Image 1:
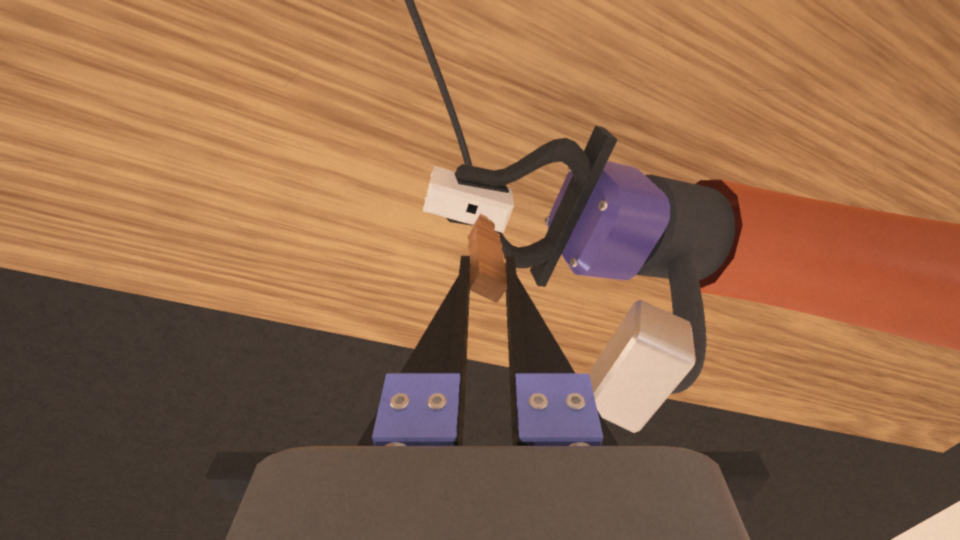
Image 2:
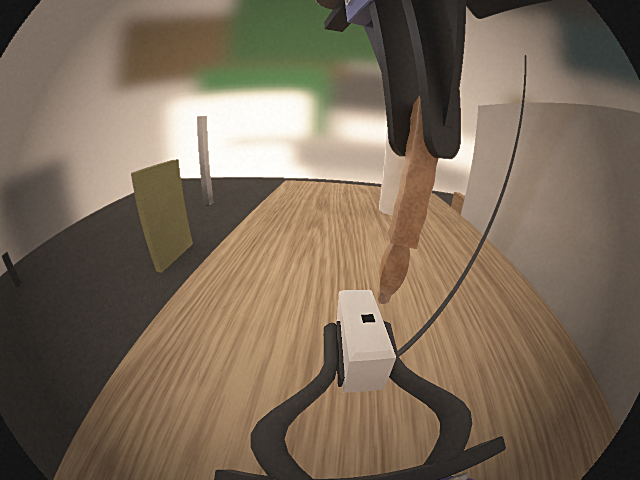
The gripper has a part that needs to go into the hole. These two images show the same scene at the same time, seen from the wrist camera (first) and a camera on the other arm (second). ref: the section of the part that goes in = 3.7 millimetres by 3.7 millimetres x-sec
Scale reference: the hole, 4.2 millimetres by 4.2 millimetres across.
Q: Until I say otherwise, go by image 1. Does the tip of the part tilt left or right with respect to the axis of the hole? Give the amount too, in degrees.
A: left, 2°
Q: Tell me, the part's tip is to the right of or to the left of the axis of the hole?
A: right
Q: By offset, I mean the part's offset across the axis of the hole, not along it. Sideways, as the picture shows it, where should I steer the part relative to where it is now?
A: Further left
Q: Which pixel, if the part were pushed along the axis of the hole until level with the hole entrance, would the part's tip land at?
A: [481, 206]
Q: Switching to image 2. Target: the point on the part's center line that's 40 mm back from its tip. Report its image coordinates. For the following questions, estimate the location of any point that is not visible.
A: [417, 177]
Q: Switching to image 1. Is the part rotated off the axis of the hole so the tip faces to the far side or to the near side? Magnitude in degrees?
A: far side, 8°
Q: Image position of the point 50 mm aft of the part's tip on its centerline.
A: [487, 270]
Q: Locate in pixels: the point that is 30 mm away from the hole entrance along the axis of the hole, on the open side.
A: [470, 244]
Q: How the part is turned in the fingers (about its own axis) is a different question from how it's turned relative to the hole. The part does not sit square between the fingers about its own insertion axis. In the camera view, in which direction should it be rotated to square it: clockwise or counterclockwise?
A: Counterclockwise
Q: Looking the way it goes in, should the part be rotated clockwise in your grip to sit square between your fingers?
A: No
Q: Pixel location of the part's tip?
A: [481, 217]
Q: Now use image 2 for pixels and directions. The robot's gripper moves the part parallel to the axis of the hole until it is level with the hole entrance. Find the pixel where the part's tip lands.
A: [376, 324]
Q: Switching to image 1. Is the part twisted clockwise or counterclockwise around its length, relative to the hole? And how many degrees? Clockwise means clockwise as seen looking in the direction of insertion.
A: Unclear from this view: somewhere between 34° clockwise and 5° clockwise. A closer look or another angle would help.
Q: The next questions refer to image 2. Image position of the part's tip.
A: [381, 302]
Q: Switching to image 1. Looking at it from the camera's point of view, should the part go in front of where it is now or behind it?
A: behind
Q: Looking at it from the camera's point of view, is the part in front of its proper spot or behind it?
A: front
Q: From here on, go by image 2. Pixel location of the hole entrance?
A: [368, 318]
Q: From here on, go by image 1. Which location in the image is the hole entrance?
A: [472, 208]
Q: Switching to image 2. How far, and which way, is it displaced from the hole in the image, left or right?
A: 3.6 mm right
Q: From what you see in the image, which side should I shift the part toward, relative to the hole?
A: The left
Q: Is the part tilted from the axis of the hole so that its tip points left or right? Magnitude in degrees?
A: left, 8°
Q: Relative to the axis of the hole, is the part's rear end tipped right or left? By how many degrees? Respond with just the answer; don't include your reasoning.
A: right, 8°
